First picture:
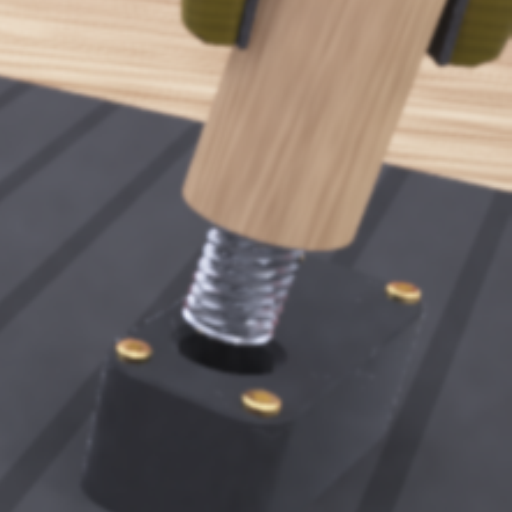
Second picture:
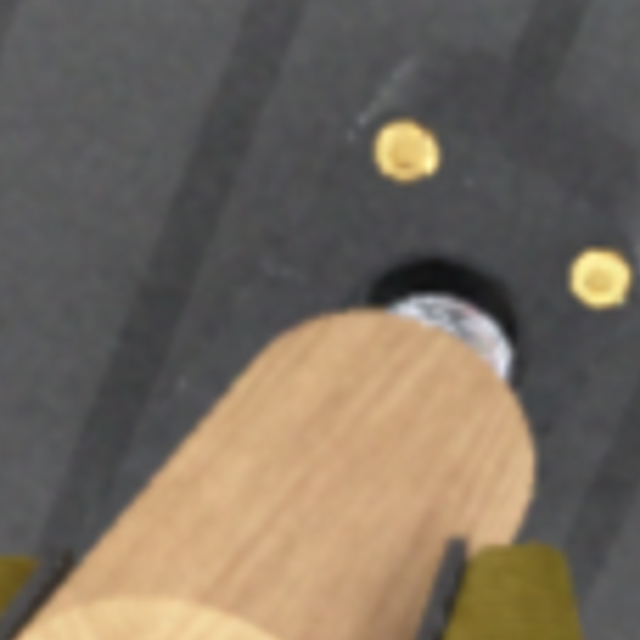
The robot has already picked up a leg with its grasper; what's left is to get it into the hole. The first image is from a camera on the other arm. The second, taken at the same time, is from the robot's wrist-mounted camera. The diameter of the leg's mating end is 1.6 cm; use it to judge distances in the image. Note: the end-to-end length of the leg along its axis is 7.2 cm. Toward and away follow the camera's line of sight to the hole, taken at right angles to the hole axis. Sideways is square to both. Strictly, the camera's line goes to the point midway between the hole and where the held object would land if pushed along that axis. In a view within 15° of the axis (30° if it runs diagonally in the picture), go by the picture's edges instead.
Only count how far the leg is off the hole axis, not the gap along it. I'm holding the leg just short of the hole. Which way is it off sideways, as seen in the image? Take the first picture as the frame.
Left.
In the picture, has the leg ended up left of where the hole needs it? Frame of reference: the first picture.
Yes
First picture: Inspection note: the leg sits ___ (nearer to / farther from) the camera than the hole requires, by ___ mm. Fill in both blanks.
Farther from, 1.1 mm
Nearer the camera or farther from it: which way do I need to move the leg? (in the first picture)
Nearer the camera.
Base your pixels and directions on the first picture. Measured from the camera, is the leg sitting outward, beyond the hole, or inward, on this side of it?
Outward
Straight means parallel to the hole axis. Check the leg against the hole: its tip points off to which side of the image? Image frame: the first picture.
Left
